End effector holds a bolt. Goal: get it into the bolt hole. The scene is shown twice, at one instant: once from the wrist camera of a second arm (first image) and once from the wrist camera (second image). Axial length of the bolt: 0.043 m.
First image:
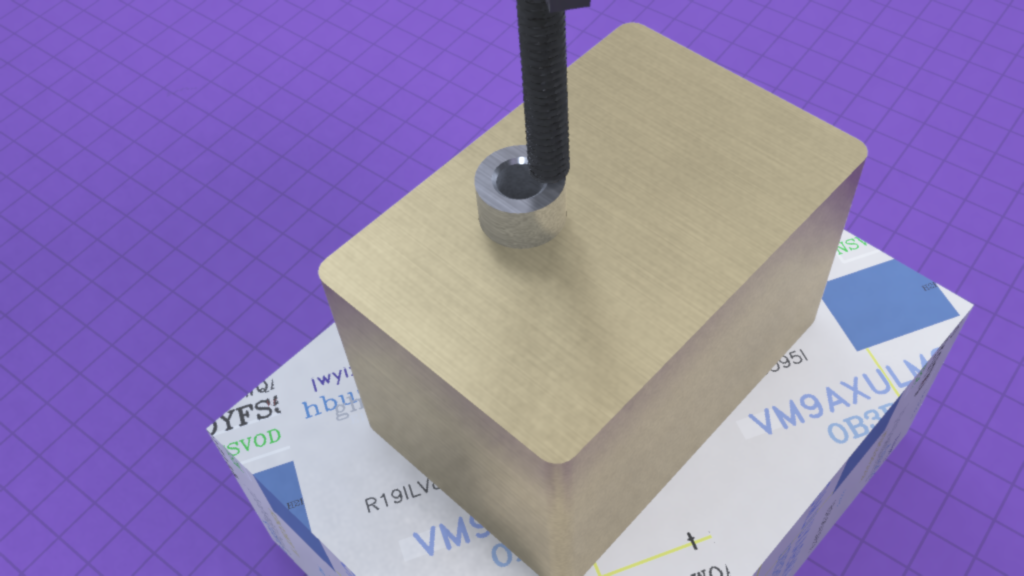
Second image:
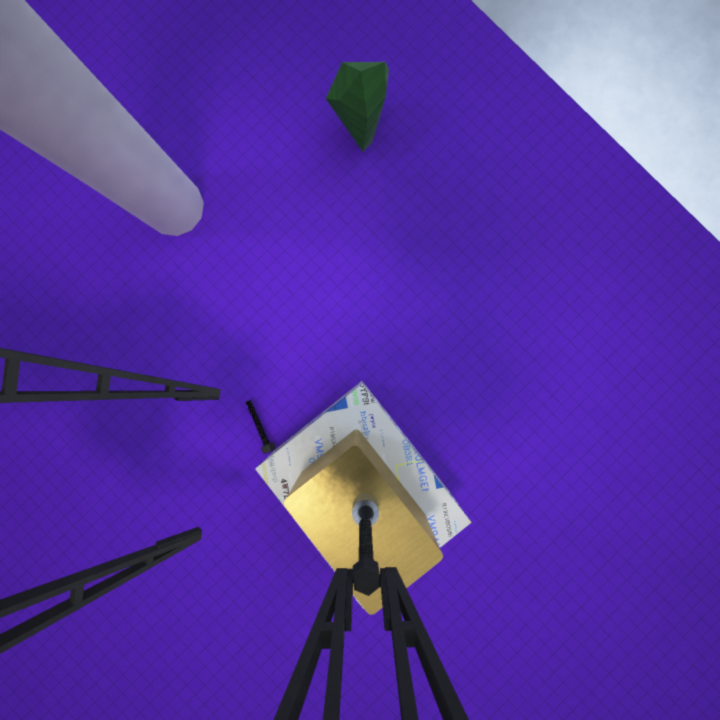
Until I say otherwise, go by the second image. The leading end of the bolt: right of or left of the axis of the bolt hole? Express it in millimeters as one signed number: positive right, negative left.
-0.3
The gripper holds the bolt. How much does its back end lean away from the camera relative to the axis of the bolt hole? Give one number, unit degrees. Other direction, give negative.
-1
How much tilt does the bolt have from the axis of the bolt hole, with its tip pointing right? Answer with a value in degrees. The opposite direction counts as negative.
0
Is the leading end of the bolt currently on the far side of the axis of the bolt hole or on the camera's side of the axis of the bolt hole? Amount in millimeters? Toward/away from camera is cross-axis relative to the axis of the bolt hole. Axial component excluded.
far side, 4.2 mm
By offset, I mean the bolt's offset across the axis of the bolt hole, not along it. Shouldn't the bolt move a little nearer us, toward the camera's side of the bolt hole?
Yes
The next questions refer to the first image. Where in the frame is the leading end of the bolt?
(549, 169)
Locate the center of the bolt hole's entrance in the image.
(520, 178)
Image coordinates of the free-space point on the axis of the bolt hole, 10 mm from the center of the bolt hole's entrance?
(516, 127)
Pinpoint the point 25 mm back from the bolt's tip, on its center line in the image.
(542, 28)
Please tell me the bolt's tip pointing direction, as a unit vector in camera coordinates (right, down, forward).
[0.06, 0.59, 0.81]
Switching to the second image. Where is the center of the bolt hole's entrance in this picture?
(365, 513)
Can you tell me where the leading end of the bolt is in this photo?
(365, 523)
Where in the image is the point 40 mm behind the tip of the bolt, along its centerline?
(366, 576)
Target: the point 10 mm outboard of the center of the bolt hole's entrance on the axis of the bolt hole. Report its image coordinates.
(365, 523)
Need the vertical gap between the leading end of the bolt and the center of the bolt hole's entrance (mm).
1.1 mm
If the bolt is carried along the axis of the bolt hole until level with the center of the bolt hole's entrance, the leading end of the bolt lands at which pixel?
(365, 522)
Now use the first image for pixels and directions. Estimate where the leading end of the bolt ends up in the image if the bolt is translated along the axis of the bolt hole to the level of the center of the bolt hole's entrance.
(549, 174)
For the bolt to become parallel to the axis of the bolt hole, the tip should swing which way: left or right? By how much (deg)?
0 degrees
